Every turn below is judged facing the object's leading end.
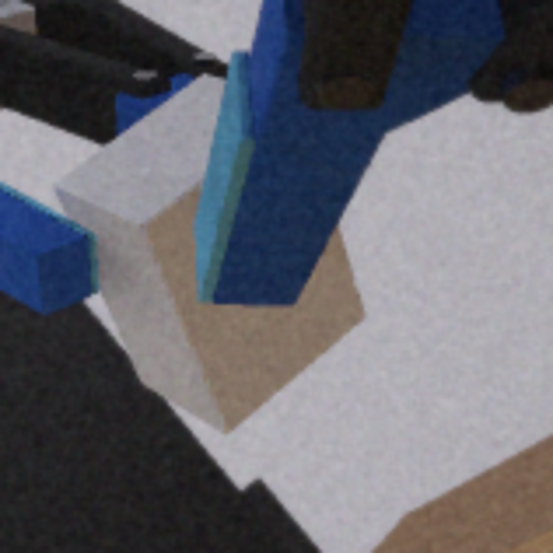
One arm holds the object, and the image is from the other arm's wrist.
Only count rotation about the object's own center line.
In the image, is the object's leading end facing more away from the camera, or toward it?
toward

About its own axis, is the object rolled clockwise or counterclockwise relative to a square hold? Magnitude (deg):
counterclockwise, 18 degrees
